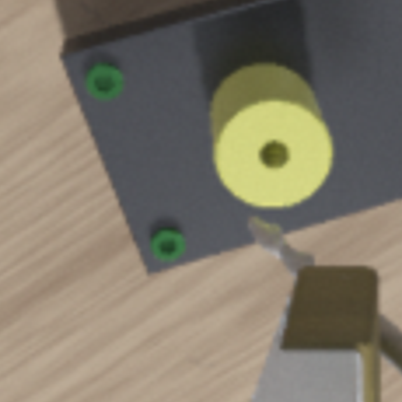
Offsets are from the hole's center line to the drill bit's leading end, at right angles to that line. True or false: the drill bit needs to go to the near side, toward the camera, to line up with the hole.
True
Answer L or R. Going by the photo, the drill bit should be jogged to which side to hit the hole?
R
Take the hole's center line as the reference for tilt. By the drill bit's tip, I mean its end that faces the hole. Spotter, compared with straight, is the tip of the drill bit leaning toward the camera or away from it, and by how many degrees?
Toward the camera, 3°
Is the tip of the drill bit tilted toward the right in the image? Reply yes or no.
no
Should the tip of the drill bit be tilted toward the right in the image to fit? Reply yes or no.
yes
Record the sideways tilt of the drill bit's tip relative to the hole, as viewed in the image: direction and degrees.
Left, 20°
